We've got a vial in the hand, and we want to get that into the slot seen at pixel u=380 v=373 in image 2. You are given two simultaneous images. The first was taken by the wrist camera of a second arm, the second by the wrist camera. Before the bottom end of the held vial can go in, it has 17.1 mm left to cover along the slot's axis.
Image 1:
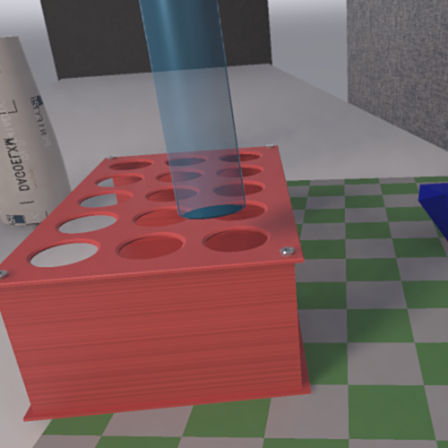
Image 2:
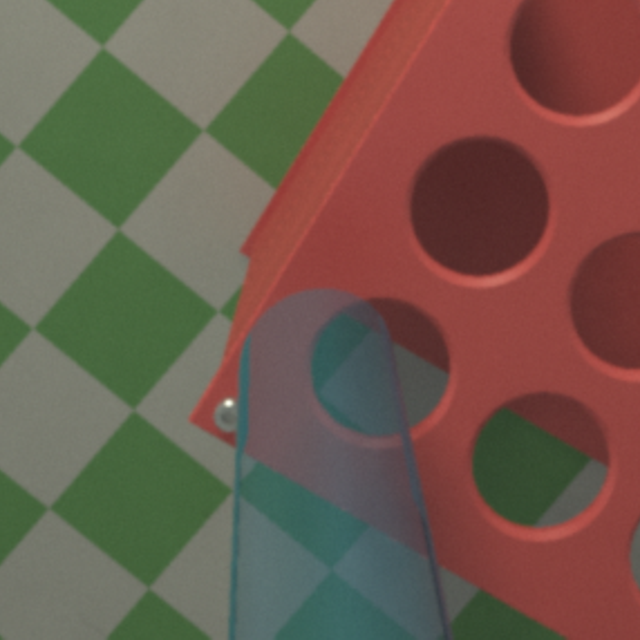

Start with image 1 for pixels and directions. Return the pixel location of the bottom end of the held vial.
(213, 211)

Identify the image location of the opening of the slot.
(236, 238)

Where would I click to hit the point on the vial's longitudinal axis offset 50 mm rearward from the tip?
(188, 63)

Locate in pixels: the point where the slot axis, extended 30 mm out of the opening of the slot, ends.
(228, 163)

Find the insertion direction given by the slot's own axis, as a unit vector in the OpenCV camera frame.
[0.05, 0.91, 0.42]

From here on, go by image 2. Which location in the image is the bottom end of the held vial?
(316, 358)

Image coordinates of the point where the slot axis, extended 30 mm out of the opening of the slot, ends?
(378, 503)

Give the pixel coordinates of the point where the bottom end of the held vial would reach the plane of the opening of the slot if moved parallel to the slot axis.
(324, 298)

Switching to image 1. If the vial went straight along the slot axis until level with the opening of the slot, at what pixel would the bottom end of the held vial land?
(218, 255)

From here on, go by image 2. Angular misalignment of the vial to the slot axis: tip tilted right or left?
Left

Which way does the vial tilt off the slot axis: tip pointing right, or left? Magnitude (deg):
Left, 7 deg

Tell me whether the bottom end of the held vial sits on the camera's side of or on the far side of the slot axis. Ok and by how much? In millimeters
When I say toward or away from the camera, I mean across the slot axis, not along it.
Camera's side, 12.8 mm

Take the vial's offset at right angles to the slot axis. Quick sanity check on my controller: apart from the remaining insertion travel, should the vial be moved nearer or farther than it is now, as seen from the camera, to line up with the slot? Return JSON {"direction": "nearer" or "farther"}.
{"direction": "farther"}

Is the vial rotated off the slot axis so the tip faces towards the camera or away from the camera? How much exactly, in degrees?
Towards, 1 deg
